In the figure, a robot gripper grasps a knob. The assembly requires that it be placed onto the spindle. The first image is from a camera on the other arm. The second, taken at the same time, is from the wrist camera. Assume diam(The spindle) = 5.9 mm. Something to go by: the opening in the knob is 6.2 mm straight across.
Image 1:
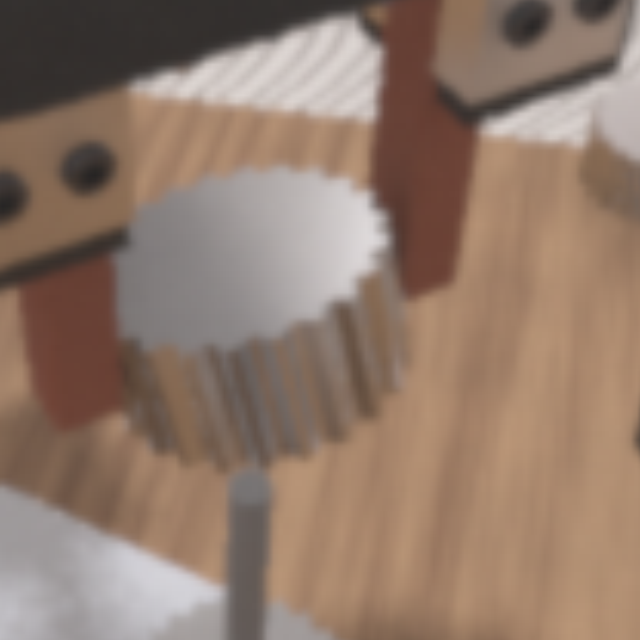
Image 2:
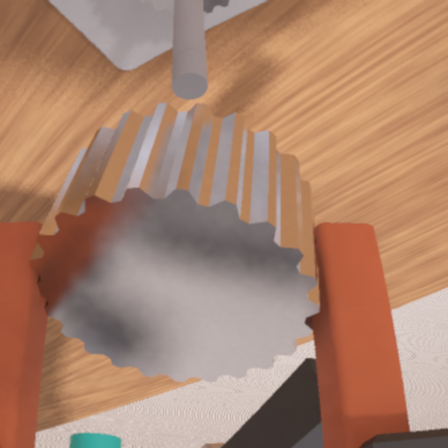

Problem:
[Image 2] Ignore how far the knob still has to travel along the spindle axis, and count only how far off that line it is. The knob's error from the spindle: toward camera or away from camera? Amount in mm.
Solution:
Away from camera, 2.0 mm.
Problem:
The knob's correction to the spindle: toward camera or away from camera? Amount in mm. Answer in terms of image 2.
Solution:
Toward camera, 2.0 mm.
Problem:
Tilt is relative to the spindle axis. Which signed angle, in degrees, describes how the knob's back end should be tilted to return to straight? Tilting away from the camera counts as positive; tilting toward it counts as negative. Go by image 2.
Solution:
+13°
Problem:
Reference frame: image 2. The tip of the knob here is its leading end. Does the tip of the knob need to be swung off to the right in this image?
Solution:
No.
